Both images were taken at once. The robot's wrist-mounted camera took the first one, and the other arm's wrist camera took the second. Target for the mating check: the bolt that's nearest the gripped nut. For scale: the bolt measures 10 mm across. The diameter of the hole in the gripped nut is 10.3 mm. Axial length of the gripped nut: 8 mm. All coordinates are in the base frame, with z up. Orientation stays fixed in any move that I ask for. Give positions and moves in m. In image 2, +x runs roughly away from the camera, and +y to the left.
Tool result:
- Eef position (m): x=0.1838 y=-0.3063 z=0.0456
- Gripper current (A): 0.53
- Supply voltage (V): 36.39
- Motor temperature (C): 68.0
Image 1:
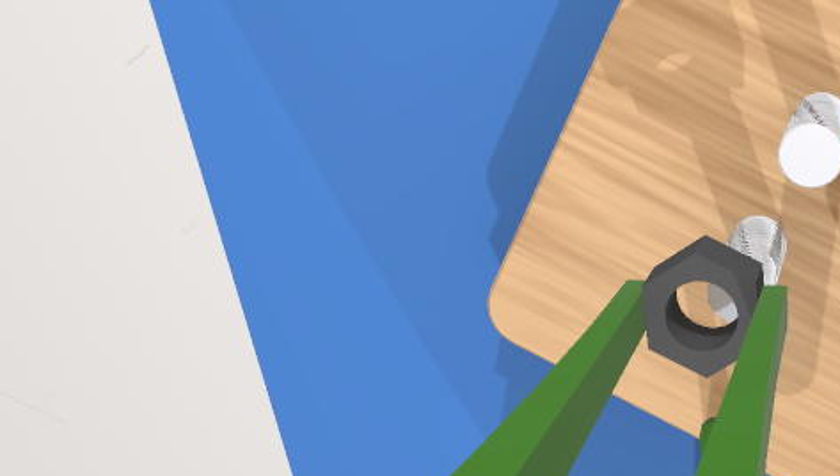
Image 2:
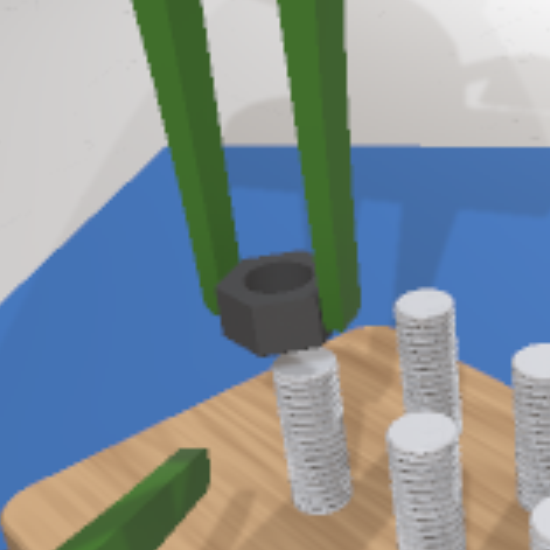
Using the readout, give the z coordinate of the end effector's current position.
0.0456
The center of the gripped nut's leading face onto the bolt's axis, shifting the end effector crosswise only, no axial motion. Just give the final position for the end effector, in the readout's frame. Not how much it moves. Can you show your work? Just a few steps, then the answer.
Now at x=0.1838 y=-0.3063 z=0.0456
Move by x=-0.0029 y=-0.0025 z=0.0000
x: 0.1838 - 0.0029 = 0.1809
y: -0.3063 - 0.0025 = -0.3088
z: 0.0456 + 0.0000 = 0.0456
Answer: x=0.1809 y=-0.3088 z=0.0456
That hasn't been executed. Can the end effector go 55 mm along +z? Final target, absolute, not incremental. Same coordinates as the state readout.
x=0.1838 y=-0.3063 z=0.1006
